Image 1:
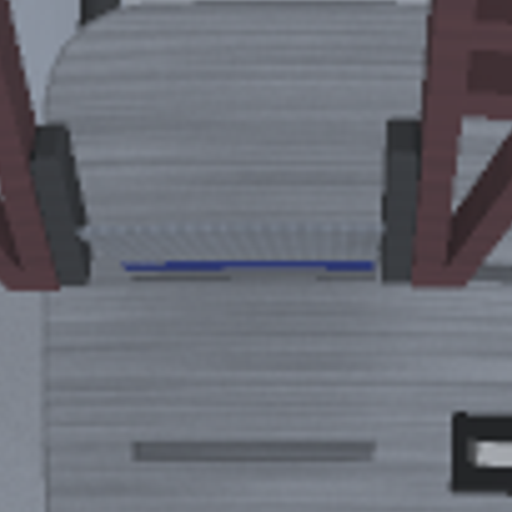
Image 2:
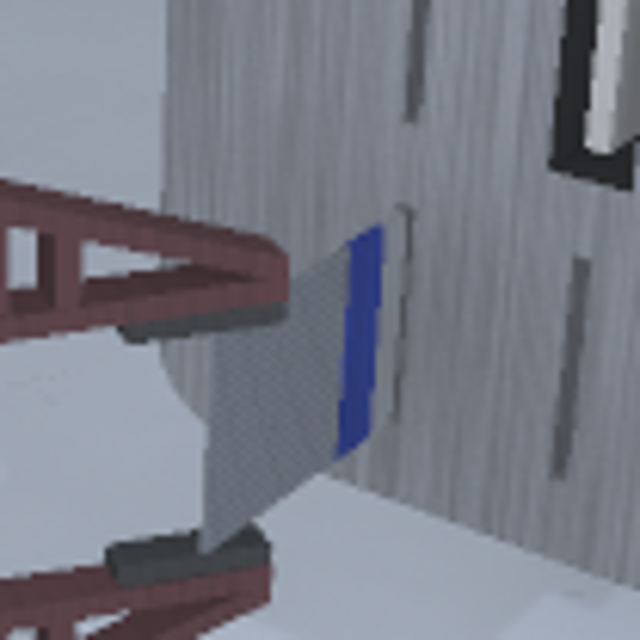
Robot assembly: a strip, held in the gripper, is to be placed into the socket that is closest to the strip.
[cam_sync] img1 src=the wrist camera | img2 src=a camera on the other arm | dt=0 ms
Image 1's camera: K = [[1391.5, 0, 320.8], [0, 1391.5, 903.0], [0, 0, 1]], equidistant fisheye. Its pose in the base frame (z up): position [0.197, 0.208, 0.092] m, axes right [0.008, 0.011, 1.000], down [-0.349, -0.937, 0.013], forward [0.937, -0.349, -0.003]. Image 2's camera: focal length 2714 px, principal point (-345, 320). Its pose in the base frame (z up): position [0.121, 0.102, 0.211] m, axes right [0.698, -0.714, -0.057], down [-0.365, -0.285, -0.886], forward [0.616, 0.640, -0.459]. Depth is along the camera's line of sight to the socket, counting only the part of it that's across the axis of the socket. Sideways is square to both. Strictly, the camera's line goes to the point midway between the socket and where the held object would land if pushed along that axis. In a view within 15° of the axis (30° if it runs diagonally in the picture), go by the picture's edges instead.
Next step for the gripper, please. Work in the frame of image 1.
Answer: It's lined up and straight, so guide it straight in.
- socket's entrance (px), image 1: (252, 268)
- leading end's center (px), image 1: (252, 268)
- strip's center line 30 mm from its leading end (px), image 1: (231, 231)
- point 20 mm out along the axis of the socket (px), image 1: (239, 245)
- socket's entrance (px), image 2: (395, 317)
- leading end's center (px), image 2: (394, 317)
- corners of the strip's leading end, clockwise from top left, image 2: (397, 209), (407, 212), (391, 421), (382, 418)
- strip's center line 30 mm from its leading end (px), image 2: (222, 436)
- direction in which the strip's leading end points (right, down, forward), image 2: [0.70, -0.36, 0.62]
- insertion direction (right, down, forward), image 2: [0.70, -0.36, 0.62]
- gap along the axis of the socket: 0.2 mm
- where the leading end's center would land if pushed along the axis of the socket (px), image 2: (395, 317)
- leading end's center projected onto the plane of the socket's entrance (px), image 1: (252, 268)
